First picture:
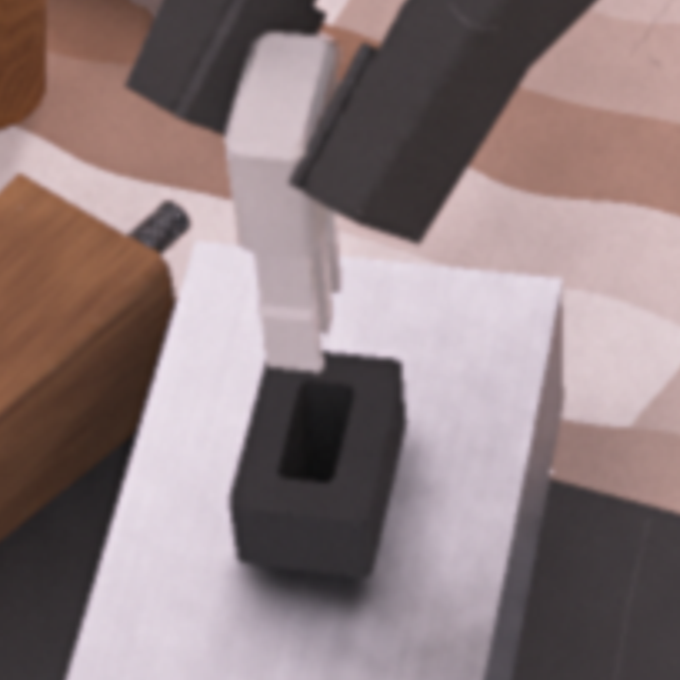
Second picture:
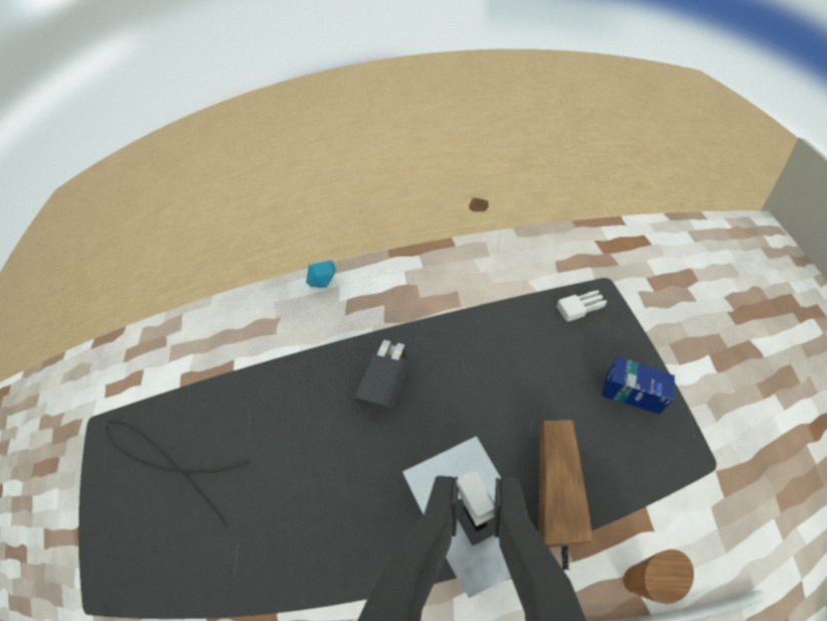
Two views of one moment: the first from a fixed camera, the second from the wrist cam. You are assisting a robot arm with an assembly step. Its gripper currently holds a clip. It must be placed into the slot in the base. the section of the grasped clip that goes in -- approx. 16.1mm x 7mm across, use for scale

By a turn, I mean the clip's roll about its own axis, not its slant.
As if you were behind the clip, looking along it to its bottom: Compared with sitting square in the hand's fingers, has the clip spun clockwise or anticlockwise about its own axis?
Anticlockwise
